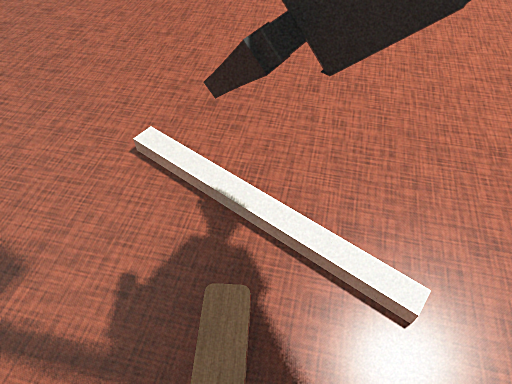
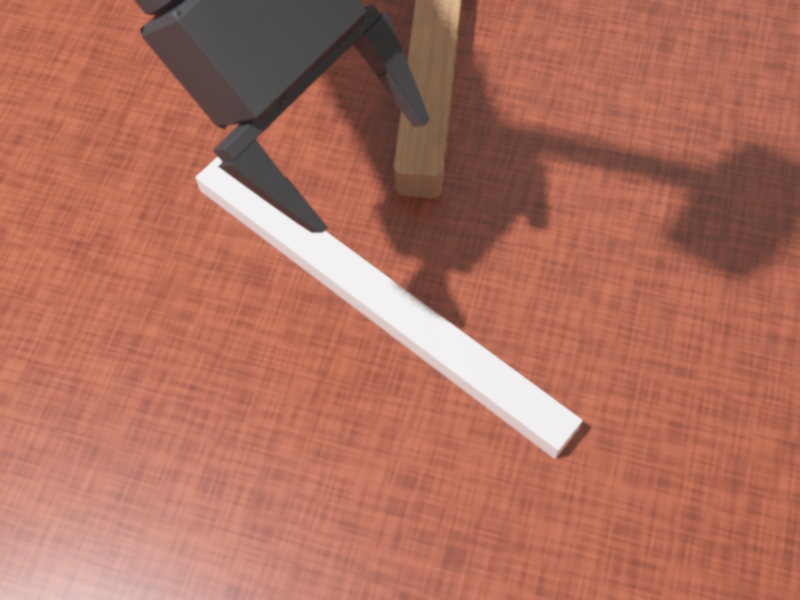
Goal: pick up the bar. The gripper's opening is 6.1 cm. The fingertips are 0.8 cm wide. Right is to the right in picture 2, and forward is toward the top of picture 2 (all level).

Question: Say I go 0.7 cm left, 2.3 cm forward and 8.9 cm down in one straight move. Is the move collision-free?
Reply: Yes
